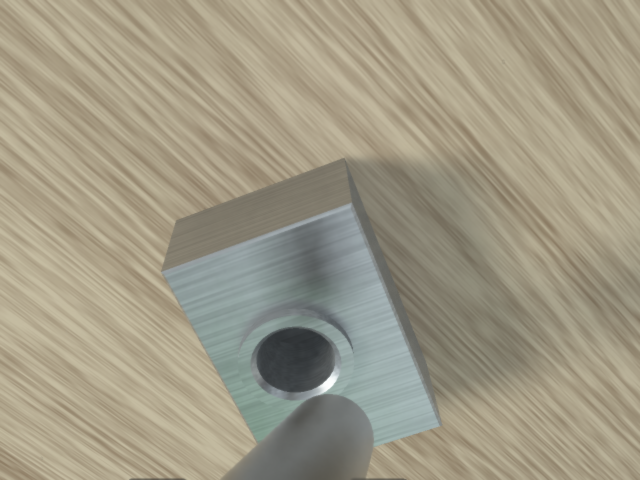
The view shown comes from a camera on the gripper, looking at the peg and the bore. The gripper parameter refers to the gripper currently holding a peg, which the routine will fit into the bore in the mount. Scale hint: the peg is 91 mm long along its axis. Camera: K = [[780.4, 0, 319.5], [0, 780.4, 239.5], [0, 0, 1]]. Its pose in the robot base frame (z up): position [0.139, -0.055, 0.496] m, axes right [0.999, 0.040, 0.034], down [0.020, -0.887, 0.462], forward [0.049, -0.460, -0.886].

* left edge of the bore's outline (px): x=256, y=366
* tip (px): x=329, y=439
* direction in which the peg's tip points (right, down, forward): [0.11, 0.08, 0.99]

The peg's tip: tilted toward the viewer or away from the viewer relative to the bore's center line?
away
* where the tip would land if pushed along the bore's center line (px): x=324, y=363

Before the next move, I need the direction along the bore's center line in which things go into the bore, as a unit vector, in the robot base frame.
[0.00, 0.00, -1.00]

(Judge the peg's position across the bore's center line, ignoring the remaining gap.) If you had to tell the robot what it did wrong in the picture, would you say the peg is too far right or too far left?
I'd say it's too far right.

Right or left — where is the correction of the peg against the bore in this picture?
Left

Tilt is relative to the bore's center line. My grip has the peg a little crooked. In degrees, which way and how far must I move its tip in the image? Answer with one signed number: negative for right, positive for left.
7°

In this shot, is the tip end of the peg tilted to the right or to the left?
It's tilted to the right.

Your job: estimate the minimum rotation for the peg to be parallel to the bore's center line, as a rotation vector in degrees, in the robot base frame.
[32, 10, 0]

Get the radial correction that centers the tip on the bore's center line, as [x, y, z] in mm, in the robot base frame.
[-6.9, -0.4, 0.0]
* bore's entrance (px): x=296, y=364
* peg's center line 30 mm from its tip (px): x=312, y=468
